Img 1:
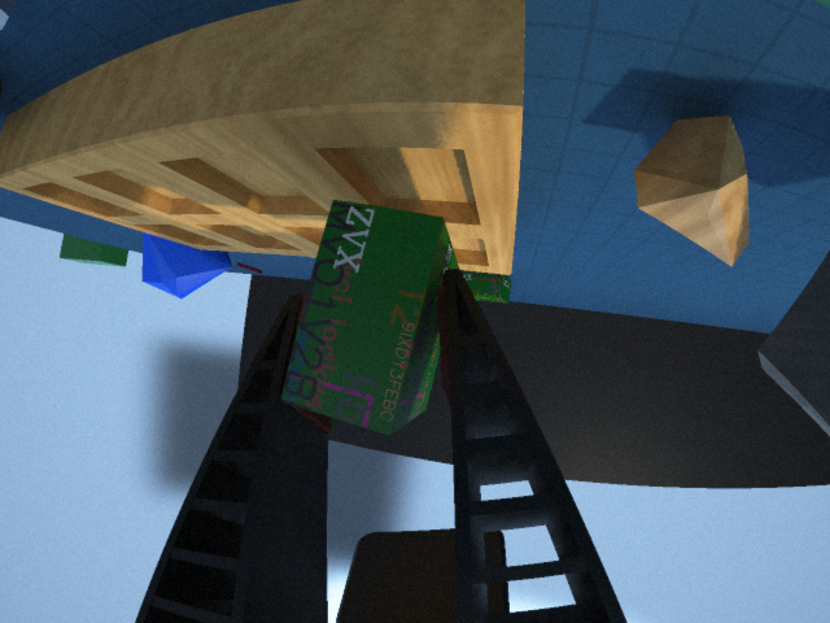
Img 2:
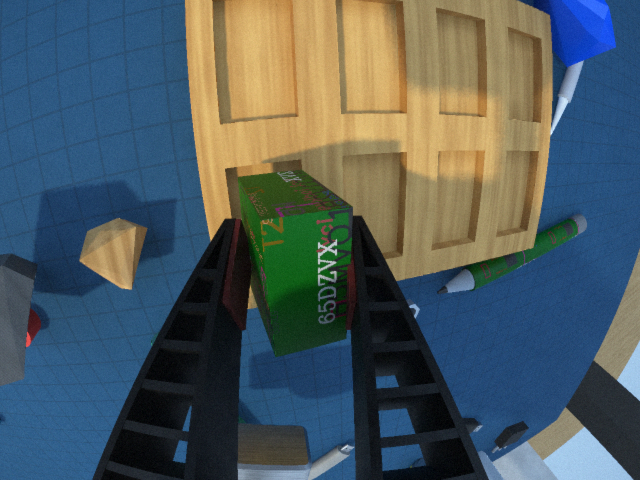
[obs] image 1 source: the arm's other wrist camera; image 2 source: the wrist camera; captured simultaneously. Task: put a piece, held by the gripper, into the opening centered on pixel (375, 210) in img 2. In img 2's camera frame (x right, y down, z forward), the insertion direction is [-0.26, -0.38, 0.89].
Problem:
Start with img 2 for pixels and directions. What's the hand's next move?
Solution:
Tilt the piece's back end 5.9° to the left and 2.9° toward the top of the picture, pivoting on its leading end. Move the piece 34.5 mm to the right. Then guide it straight in.
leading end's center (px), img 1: [407, 239]
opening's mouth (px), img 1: [253, 190]
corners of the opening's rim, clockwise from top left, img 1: [157, 162], [246, 152], [334, 216], [258, 214]
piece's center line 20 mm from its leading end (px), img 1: [380, 347]
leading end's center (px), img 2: [273, 229]
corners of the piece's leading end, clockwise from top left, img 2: [237, 176], [301, 169], [304, 273], [249, 284]
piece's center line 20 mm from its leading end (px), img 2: [294, 264]
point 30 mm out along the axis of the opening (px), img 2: [424, 246]
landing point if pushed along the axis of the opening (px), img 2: [270, 219]
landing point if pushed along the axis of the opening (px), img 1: [413, 195]
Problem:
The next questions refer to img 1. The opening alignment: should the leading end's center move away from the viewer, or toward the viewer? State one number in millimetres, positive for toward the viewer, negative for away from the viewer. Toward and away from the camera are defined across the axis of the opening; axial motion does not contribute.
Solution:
-14.4
